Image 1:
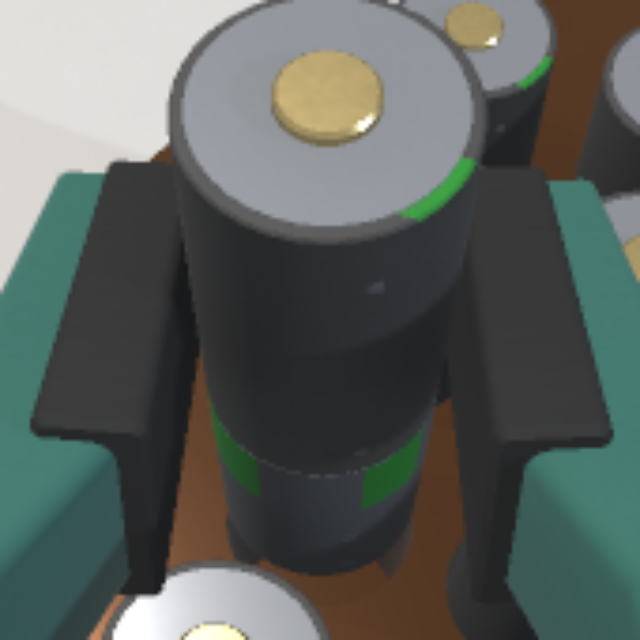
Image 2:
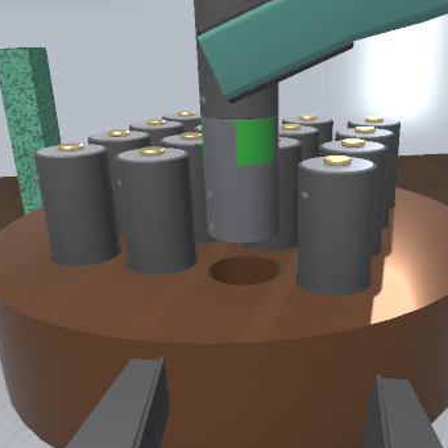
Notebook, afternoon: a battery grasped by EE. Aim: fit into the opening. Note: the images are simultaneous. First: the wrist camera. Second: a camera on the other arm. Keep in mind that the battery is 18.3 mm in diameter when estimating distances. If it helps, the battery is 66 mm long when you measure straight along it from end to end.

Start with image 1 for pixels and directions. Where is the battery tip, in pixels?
(320, 491)
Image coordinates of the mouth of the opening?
(319, 522)
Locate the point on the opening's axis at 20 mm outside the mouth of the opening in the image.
(321, 456)
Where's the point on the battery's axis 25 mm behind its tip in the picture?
(322, 391)
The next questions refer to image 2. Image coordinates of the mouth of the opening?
(244, 269)
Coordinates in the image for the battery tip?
(243, 231)
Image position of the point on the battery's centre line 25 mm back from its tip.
(240, 132)
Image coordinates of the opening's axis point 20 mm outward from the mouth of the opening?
(242, 195)
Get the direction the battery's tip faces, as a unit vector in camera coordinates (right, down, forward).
[0.00, 0.92, 0.38]
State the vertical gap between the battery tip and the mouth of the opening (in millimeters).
10.5
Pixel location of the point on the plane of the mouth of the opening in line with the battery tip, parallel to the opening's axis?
(245, 269)
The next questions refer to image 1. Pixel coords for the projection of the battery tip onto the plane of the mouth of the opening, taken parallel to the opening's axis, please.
(319, 523)
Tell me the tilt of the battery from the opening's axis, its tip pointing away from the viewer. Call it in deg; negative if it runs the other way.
0
